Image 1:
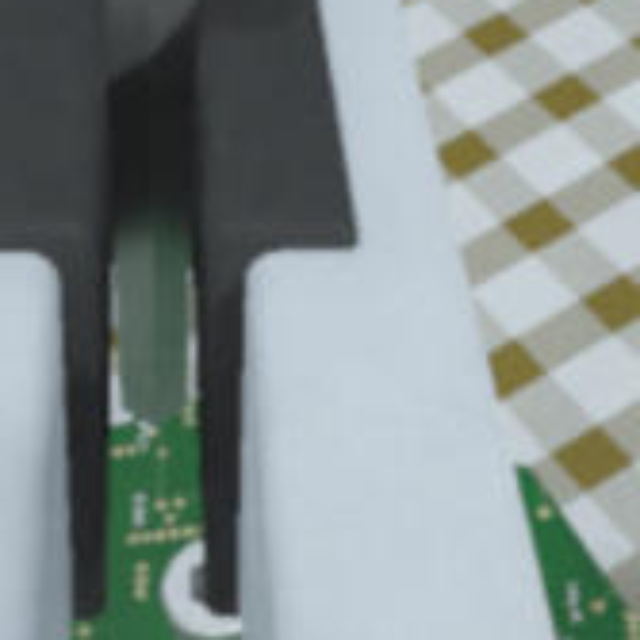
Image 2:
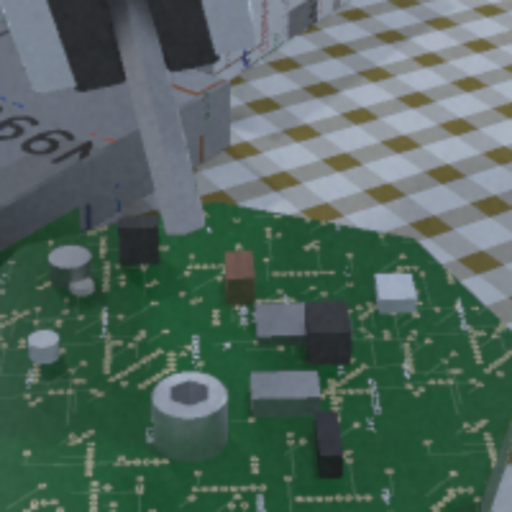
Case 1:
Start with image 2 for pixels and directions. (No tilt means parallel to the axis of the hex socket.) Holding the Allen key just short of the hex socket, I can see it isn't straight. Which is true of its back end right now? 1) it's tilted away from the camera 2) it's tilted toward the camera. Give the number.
1
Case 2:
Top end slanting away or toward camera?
away
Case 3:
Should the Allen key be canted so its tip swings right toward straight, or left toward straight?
Left
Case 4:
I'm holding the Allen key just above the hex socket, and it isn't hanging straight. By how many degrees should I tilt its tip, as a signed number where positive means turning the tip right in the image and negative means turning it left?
-12°
